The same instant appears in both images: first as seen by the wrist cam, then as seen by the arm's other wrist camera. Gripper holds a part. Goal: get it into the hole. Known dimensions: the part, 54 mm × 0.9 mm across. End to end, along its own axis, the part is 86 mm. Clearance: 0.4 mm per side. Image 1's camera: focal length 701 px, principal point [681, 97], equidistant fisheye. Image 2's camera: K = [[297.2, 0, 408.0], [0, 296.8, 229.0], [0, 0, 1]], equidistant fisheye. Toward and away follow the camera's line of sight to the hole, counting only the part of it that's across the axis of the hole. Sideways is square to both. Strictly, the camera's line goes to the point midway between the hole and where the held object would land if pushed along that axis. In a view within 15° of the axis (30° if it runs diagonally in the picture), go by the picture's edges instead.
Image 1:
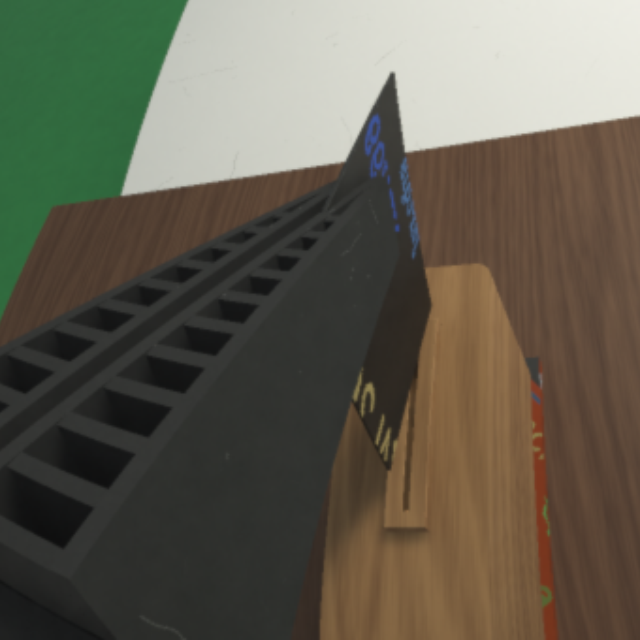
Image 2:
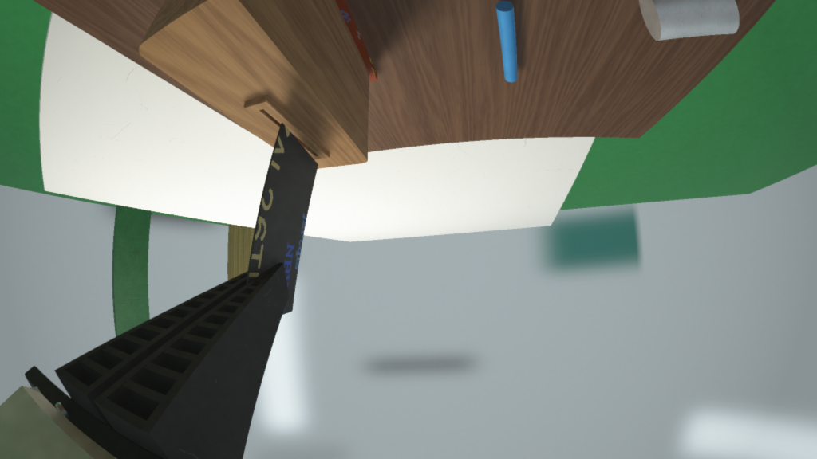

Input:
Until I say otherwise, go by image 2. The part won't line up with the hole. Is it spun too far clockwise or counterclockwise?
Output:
It's spun 8° too far clockwise.
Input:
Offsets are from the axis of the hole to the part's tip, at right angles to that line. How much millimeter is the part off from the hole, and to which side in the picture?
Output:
5.3 mm to the right
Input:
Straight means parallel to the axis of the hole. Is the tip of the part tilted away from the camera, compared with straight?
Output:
No
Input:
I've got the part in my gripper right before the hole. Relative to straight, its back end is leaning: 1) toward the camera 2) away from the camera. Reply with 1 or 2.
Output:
2
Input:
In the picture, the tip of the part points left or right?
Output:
right
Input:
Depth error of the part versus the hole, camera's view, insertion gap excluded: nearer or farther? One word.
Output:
farther
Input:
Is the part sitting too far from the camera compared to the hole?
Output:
Yes
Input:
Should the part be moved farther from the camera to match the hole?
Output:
No
